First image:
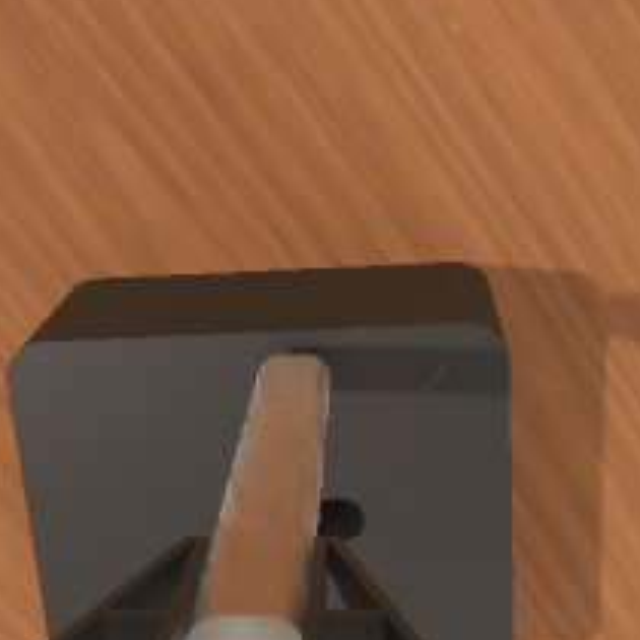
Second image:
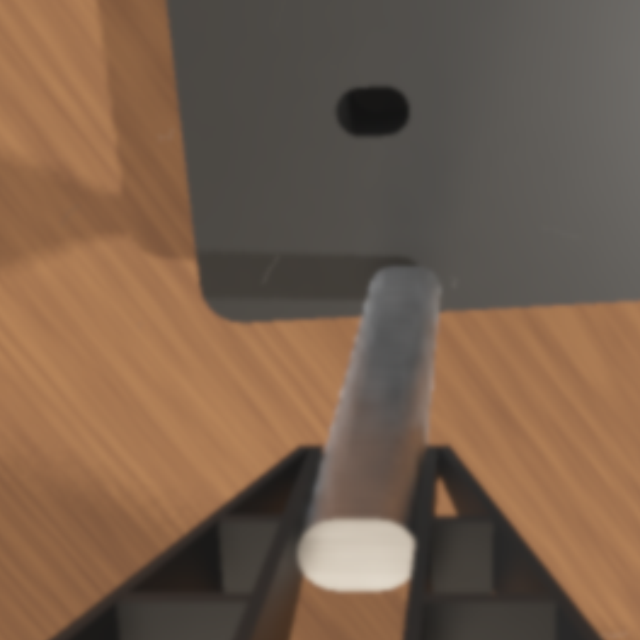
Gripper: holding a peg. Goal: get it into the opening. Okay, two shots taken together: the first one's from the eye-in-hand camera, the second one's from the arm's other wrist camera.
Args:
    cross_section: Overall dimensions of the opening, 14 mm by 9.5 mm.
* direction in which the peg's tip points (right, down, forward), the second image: [0.00, -0.29, 0.96]
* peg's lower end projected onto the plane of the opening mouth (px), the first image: [296, 365]
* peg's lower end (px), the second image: [405, 289]
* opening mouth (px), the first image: [329, 520]
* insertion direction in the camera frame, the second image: [-0.02, -0.25, 0.97]
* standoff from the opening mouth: 6 mm
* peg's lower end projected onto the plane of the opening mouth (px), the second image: [406, 279]
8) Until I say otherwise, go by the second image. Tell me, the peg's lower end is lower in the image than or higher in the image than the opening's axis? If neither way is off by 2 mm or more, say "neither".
lower
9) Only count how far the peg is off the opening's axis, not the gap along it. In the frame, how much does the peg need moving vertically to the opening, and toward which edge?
33 mm, toward the top edge
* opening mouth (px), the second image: [373, 111]
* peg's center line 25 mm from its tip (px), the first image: [285, 425]
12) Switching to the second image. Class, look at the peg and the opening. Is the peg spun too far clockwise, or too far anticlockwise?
clockwise
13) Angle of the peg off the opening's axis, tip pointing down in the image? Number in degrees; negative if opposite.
-2
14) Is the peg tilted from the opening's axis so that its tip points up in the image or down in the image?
up
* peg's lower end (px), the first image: [294, 377]
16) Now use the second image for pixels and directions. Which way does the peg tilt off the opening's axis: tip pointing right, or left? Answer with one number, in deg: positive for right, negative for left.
1
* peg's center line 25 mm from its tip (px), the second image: [397, 335]
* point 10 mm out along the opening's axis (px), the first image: [326, 545]
